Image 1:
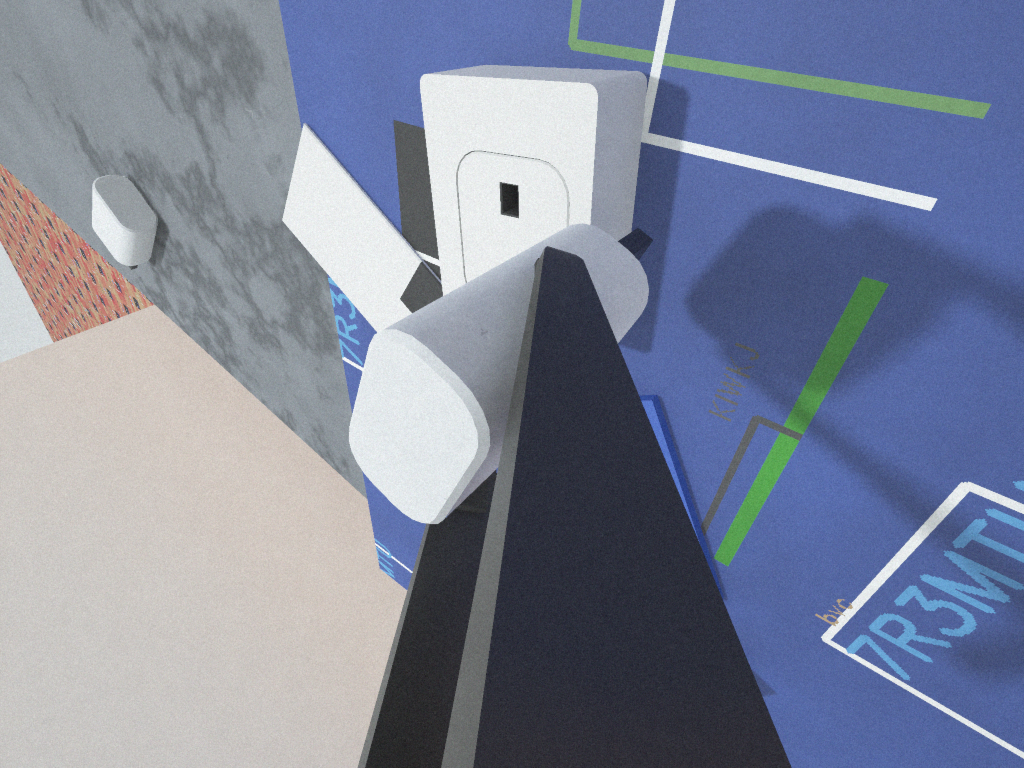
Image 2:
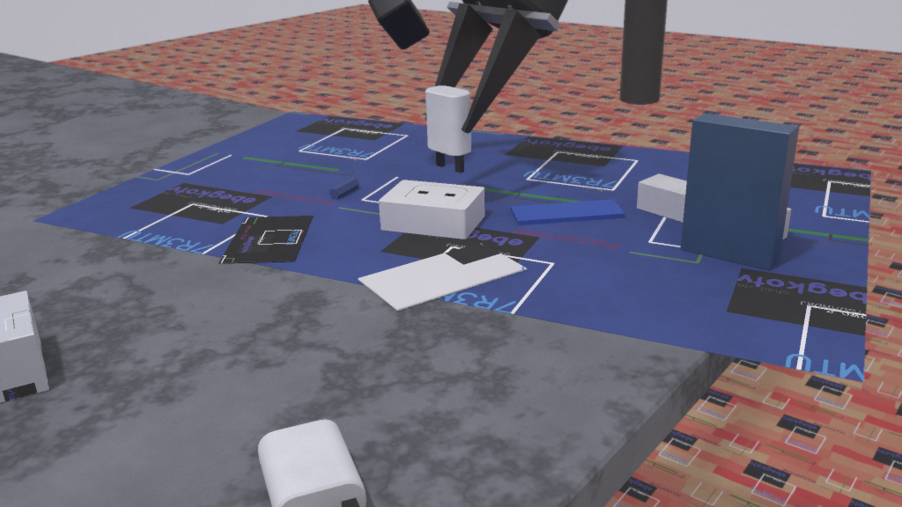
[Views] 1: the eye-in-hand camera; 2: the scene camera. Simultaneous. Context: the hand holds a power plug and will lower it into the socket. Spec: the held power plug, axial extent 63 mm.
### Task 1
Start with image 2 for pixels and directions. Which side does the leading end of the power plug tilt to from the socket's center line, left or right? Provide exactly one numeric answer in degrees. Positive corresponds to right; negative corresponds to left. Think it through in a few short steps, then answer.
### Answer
Leading end at (450, 169)
50 mm back along its center line: (448, 107)
If it were straight, that would be at (448, 107)
The difference has a component of 0.0 px right
At about 1.29 px/mm, that's 0.0 / 1.29 = 0.0 mm
Its back end leans asin(0.0 / 50) = 0° that way
So: 0

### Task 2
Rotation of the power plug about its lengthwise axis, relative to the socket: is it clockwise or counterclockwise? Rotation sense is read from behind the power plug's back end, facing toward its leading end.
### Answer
clockwise

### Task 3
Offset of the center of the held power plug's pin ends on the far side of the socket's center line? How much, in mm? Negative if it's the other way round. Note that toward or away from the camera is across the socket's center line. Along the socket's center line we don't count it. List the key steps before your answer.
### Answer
Image 2: leading end at (450, 169), socket at (436, 193)
Image 1: leading end at (612, 283), socket at (510, 242)
Let g be the gap along the axis, d the offset away from image 2's camera, and s the offset to the right in image 2
s ≈ 11.2 mm
In image 2 it looks 19.2 mm out along the axis: 0.94 g + 0.35 d = 19.2
In image 1 it looks -16.0 mm out along the axis: 0.66 g - 0.73 d + 0.16 s = -16.0
Solving: g = 8.5 mm, d = 32.1 mm
So: 32.1
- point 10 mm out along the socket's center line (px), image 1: (486, 255)
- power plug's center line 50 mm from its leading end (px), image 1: (464, 396)
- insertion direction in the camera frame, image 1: [0.59, -0.48, 0.65]
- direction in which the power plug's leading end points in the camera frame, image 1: [0.59, -0.48, 0.65]
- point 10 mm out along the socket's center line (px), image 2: (436, 181)
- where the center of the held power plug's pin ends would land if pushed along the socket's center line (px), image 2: (450, 179)
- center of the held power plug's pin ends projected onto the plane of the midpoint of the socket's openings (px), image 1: (629, 269)

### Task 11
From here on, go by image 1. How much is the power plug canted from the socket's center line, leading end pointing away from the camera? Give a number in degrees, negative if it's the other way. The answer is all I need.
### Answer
0
